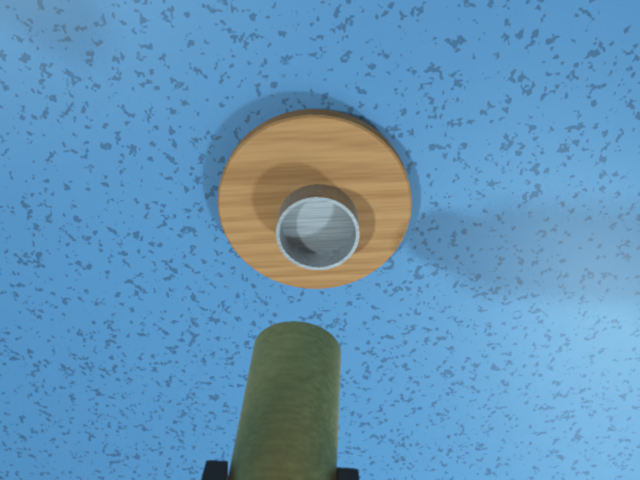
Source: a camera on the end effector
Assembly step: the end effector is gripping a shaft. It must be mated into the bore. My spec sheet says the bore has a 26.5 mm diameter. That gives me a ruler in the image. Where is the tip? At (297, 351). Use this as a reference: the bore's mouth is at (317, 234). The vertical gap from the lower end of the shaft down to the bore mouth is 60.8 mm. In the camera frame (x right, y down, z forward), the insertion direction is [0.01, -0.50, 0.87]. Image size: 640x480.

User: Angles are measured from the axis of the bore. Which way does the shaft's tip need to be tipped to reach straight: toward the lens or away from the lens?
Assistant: Away from the lens, by 8°.

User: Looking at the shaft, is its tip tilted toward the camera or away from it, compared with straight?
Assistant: toward

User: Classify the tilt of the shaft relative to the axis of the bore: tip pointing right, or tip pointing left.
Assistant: right

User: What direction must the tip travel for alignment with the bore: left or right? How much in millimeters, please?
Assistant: right, 4.2 mm

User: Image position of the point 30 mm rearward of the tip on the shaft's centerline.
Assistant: (284, 461)

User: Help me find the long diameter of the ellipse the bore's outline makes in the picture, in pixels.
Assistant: 77 px

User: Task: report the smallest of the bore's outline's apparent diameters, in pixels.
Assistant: 66 px

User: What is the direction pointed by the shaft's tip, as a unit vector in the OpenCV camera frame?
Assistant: [0.06, -0.61, 0.79]

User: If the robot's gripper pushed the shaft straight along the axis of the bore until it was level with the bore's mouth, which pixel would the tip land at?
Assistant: (305, 234)

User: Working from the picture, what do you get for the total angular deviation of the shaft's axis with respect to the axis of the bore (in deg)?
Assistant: 8 degrees
